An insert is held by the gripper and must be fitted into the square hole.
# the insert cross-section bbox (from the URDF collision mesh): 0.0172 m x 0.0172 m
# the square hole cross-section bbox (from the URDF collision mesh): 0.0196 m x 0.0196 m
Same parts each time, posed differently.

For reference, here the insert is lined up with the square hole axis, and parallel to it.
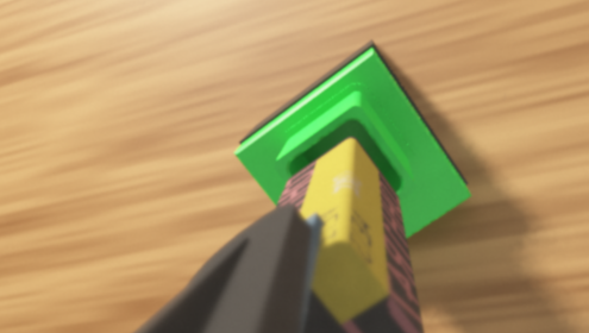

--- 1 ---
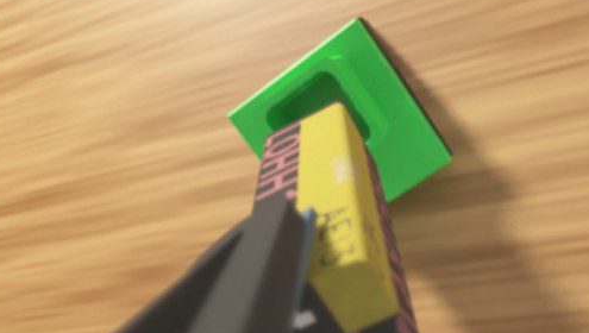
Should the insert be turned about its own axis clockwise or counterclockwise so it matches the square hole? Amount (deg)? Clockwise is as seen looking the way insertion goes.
9 degrees counterclockwise
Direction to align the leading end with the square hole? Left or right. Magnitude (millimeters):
5.0 mm left
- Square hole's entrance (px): x=317, y=125
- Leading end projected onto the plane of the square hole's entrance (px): x=338, y=137

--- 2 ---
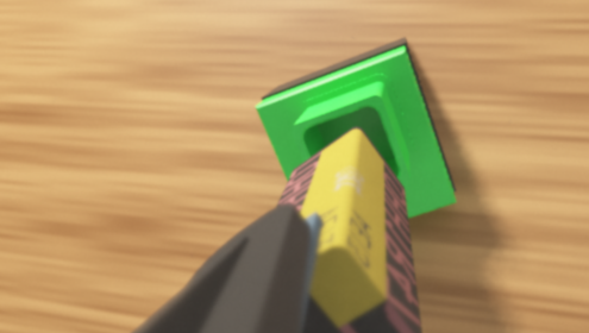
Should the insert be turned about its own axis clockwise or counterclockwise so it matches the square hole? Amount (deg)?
15 degrees clockwise
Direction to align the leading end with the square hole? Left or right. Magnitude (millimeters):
1.6 mm left
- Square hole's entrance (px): x=351, y=155
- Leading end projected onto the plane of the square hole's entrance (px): x=357, y=150

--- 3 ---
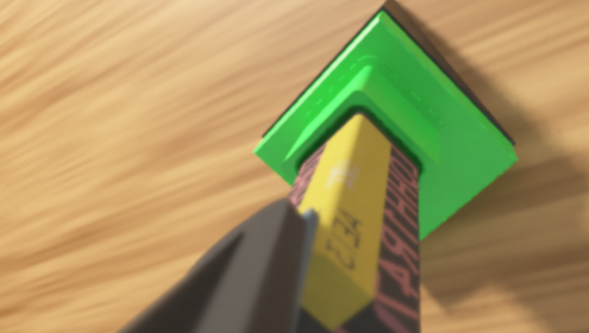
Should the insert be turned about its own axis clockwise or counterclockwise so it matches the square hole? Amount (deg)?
2 degrees counterclockwise
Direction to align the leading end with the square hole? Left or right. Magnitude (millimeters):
0.2 mm left
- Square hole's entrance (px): x=359, y=168
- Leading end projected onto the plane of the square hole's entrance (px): x=360, y=167
